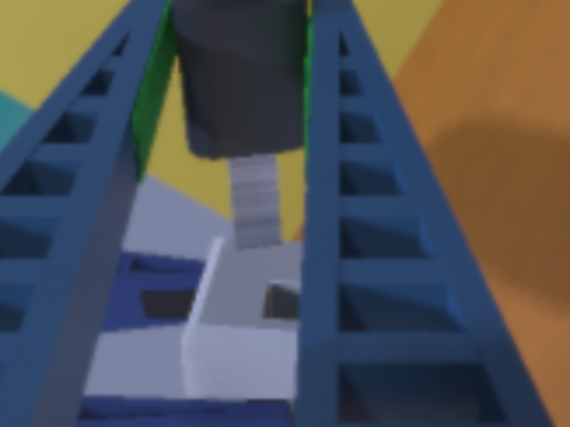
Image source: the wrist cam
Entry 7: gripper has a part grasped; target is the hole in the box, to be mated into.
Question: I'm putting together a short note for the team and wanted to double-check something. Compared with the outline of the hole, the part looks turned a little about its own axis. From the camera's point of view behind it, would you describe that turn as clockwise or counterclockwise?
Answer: Counterclockwise
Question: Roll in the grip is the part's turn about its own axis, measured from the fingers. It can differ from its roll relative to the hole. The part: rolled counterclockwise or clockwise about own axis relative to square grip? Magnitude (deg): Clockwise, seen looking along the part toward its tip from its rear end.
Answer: counterclockwise, 9°
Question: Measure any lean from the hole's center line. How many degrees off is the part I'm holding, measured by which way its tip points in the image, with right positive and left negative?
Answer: 2°
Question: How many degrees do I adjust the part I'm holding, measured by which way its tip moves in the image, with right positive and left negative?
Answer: -2°
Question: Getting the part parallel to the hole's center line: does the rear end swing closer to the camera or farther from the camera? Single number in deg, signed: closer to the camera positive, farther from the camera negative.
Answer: 3
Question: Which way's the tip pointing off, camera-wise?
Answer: Toward the camera.
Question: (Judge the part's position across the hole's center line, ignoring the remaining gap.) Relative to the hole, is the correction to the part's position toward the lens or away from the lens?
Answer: Toward the lens
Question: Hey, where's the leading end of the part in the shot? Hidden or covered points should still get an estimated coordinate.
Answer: (257, 234)
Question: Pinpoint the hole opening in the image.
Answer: (292, 300)
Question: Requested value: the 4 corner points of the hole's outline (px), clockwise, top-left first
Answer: (270, 281), (321, 284), (315, 320), (262, 316)
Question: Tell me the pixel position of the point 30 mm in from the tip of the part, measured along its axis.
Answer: (241, 34)
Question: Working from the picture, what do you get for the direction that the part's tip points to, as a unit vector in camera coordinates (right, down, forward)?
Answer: [0.03, 0.91, 0.41]
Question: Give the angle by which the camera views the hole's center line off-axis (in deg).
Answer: 49°
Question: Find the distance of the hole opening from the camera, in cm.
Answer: 16.0 cm
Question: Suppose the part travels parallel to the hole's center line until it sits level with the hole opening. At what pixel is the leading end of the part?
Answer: (259, 276)
